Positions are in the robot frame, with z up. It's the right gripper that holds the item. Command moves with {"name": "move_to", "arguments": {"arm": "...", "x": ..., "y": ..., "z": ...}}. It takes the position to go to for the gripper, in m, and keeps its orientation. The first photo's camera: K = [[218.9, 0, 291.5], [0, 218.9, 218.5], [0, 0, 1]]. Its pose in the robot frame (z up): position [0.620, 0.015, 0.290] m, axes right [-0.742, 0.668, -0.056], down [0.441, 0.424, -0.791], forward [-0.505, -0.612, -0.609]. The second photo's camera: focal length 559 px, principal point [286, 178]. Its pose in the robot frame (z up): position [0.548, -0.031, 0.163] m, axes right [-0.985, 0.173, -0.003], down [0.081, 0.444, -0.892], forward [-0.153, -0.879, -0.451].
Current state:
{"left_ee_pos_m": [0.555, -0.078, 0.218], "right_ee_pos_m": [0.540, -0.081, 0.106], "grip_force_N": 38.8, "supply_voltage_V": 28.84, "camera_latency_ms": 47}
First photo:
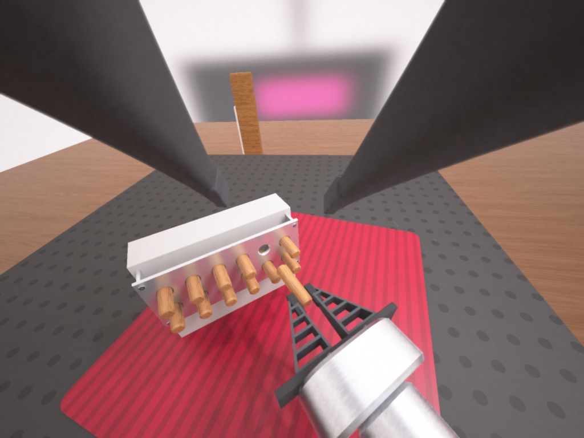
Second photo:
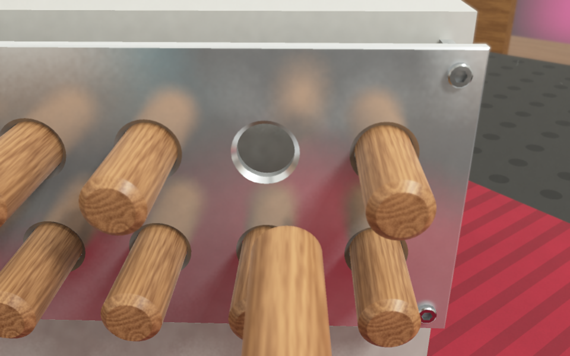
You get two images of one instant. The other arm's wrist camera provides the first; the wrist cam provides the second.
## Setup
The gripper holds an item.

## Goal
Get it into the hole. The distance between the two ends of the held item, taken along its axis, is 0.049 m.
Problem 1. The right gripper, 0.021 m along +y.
{"name": "move_to", "arguments": {"arm": "right", "x": 0.540, "y": -0.060, "z": 0.106}}
